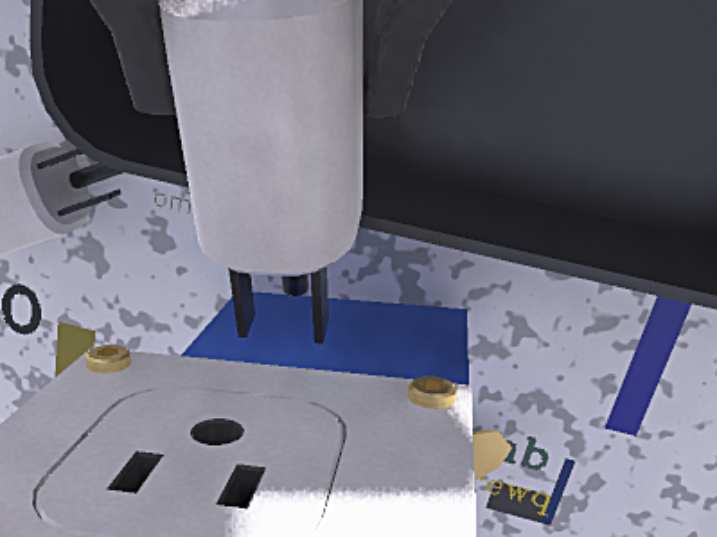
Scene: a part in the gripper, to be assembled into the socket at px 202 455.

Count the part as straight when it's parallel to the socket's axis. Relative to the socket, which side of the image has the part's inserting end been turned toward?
Right

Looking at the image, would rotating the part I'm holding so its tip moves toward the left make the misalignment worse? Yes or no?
No

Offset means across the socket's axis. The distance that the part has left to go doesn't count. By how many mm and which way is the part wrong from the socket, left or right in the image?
12.4 mm right

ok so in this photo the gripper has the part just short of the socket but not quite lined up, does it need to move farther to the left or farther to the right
farther to the left

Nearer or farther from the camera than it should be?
farther

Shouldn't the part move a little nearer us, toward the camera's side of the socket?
Yes

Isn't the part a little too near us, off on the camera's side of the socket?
No

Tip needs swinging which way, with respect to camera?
Toward the camera.
